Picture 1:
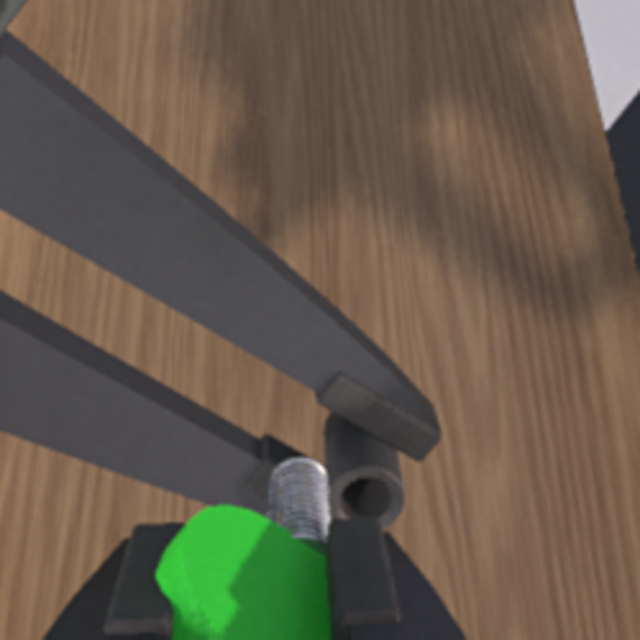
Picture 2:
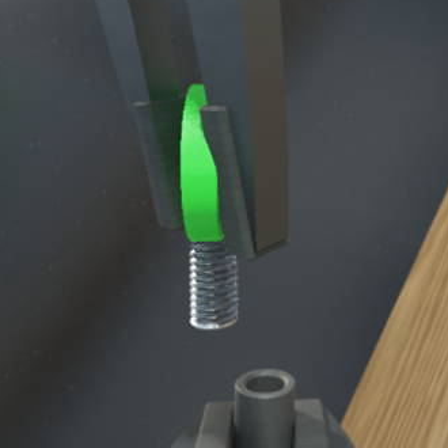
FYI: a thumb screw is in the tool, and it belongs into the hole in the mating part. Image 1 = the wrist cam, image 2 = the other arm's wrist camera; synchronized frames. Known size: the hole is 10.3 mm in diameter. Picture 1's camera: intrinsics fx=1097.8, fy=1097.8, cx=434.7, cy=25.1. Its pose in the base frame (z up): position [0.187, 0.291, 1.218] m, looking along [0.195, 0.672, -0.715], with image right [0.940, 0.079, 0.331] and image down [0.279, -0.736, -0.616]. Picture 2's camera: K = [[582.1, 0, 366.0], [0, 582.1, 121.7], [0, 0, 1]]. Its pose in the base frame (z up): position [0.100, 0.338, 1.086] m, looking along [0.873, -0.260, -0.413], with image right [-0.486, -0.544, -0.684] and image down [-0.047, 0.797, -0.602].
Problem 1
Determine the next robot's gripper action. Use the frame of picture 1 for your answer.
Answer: Swing the thumb screw's rear end 3° away from the camera, pivoting on its tip. Shift the thumb screw 11.9 mm right and 25.2 mm away from the camera. Then push it straight in.
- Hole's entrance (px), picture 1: (366, 502)
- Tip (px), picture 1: (298, 482)
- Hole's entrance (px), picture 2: (265, 381)
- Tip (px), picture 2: (214, 320)
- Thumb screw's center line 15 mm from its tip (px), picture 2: (214, 251)
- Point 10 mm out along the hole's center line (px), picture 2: (267, 344)
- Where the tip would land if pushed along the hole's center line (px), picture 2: (209, 439)
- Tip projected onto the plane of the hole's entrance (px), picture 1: (297, 395)
